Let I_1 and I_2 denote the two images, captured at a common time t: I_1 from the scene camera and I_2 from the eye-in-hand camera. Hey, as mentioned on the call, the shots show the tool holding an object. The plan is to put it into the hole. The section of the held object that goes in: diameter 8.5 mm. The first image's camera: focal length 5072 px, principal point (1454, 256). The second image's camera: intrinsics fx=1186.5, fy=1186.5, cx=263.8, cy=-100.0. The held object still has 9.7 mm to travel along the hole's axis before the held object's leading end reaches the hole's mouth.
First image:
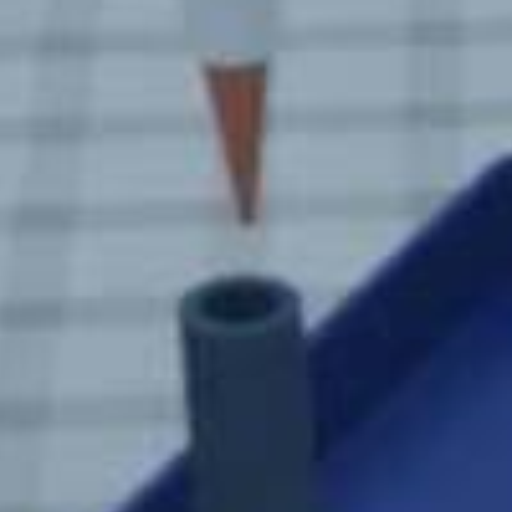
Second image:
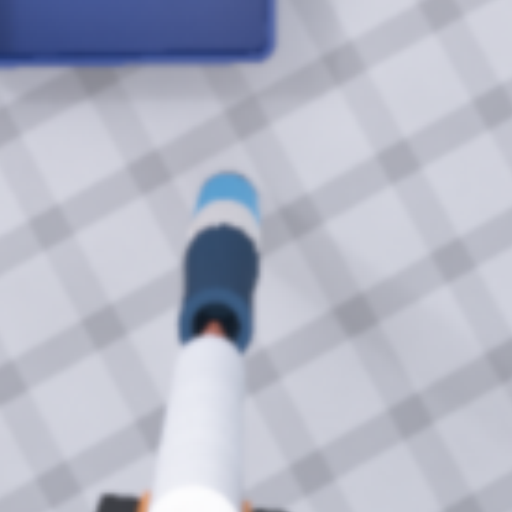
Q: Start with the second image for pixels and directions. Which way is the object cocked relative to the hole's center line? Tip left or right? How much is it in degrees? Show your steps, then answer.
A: Tip at (214, 326)
50 mm back along its center line: (203, 430)
If it were straight, that would be at (203, 430)
The difference has a component of 0.0 px left
At about 6.98 px/mm, that's 0.0 / 6.98 = 0.0 mm
Its back end leans asin(0.0 / 50) = 0° that way
Final answer: 0°

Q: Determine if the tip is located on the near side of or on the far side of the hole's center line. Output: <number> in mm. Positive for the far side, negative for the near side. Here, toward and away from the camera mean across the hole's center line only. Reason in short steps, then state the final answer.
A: The second image: tip at (214, 326), hole at (215, 327)
The first image: tip at (248, 223), hole at (239, 304)
Let g be the gap along the axis, d the offset away from the second image's camera, and s the offset to the right in the second image
s ≈ -0.2 mm
In the second image it looks -0.1 mm out along the axis: 0.28 g + 0.96 d = -0.1
In the first image it looks 9.6 mm out along the axis: 0.87 g - 0.39 d - 0.31 s = 9.6
Solving: g = 9.7 mm, d = -2.9 mm
Final answer: -2.9
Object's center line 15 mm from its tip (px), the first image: (239, 114)
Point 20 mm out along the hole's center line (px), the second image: (212, 361)
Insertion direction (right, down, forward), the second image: [-0.01, 0.06, 1.00]
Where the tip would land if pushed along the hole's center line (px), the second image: (215, 311)
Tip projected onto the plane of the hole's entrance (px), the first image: (253, 293)
